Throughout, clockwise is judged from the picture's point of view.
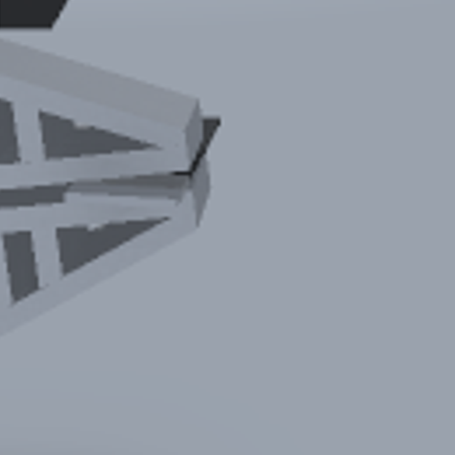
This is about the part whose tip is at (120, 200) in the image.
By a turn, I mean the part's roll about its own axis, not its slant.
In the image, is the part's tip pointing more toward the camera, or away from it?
toward
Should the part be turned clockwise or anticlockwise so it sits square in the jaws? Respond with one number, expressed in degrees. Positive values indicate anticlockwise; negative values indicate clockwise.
+8
